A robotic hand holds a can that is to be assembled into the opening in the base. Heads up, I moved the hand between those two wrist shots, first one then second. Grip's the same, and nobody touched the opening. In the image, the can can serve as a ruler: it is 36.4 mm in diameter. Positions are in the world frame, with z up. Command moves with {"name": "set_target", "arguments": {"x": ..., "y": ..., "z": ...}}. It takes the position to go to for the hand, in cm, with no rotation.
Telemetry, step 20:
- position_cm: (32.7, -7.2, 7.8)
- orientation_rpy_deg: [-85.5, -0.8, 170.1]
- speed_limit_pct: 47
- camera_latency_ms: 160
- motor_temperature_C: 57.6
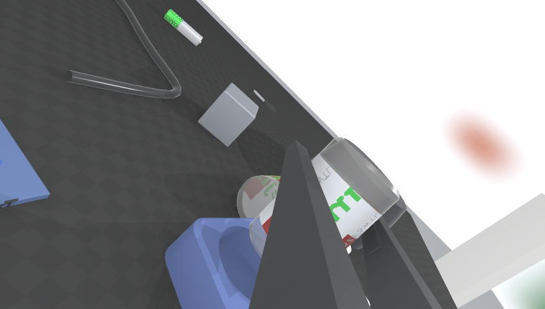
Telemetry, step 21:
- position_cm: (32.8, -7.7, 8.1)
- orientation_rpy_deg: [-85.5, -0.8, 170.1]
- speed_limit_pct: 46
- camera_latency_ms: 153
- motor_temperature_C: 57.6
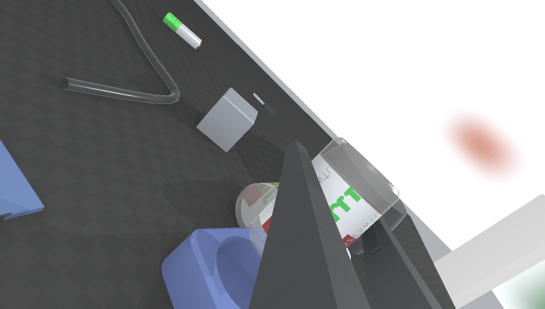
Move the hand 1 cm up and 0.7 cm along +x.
{"name": "set_target", "arguments": {"x": 33.5, "y": -7.7, "z": 9.1}}
